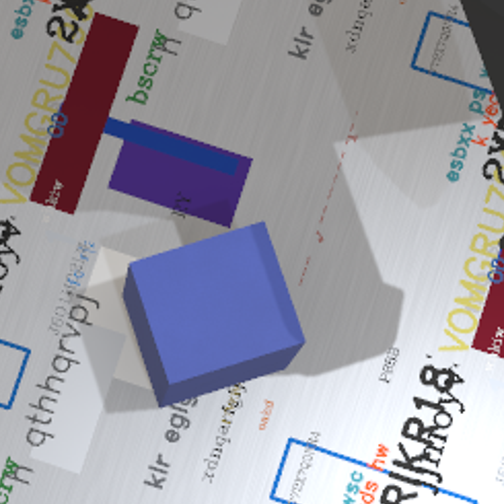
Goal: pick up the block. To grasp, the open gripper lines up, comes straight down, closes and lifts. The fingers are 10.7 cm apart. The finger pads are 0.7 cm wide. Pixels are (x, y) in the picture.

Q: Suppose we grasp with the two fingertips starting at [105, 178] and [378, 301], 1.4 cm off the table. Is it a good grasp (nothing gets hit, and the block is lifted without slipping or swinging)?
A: No
